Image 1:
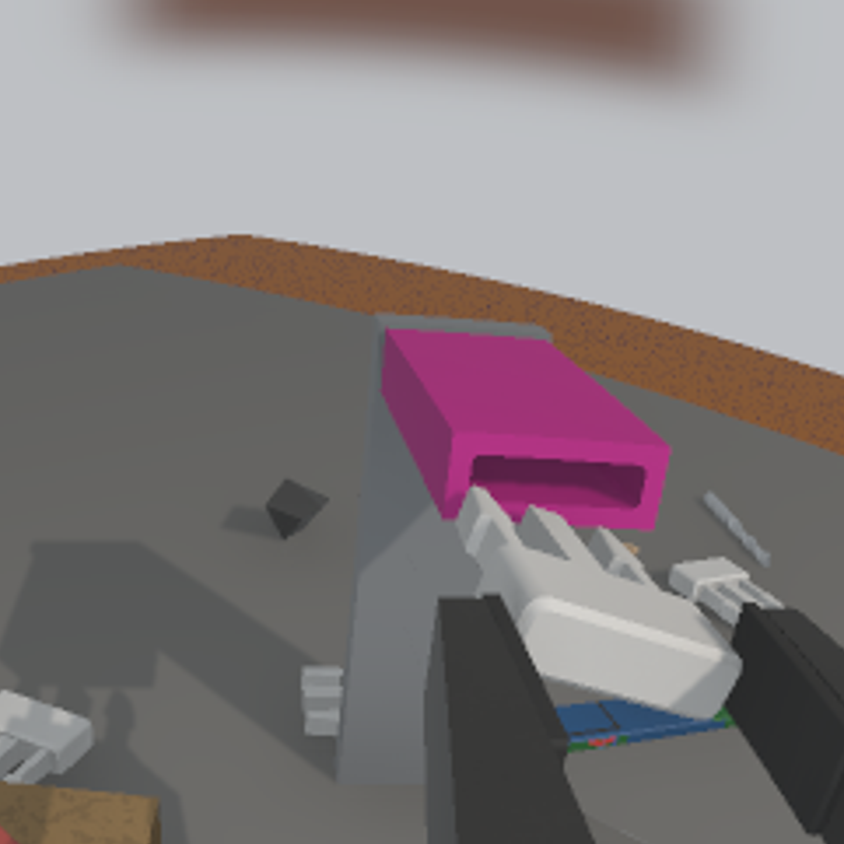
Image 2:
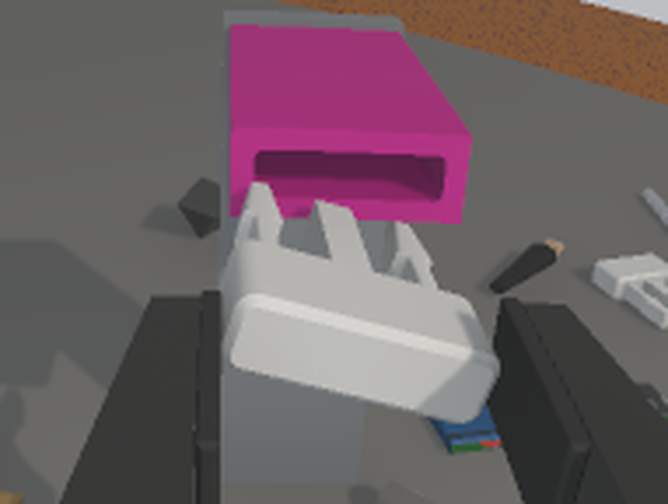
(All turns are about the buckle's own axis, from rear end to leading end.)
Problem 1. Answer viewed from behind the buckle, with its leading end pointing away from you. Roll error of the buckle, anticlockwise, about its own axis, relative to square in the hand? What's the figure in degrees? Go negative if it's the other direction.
-15
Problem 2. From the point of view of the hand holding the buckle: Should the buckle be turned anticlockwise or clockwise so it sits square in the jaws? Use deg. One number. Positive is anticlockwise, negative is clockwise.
15
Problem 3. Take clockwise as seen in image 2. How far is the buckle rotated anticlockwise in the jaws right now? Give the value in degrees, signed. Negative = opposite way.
-15
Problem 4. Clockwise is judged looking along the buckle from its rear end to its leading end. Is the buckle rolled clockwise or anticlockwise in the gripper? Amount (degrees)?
15° clockwise
